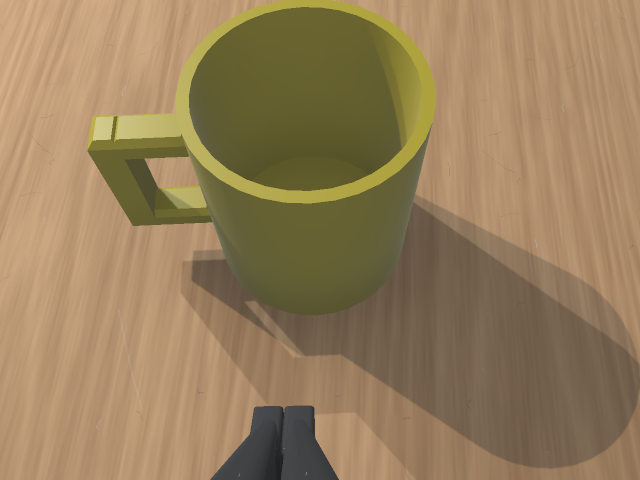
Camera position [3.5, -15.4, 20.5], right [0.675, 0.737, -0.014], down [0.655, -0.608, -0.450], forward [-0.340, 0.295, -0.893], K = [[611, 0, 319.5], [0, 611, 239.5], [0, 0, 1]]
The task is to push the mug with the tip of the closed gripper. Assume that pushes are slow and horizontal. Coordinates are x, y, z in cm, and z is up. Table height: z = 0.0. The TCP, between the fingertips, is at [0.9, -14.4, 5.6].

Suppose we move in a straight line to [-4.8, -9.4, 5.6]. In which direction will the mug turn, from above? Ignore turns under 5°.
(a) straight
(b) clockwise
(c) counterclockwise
a

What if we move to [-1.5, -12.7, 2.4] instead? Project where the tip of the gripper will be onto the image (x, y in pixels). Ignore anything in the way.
[284, 347]

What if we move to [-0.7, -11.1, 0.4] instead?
[338, 351]

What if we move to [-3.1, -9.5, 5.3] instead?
[323, 203]

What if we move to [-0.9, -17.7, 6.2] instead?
[122, 463]

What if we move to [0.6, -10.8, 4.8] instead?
[382, 327]

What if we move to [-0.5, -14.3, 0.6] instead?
[270, 417]

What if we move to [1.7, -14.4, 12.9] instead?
[290, 371]
